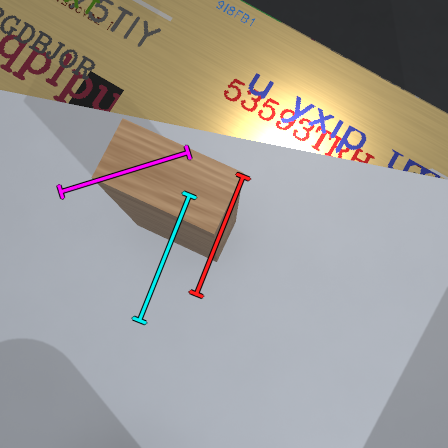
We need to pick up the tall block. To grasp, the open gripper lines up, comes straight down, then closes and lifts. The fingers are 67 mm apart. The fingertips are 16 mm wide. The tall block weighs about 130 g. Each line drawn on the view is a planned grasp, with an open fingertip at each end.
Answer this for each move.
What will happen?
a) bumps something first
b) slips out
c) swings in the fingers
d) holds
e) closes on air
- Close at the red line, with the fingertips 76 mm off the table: d
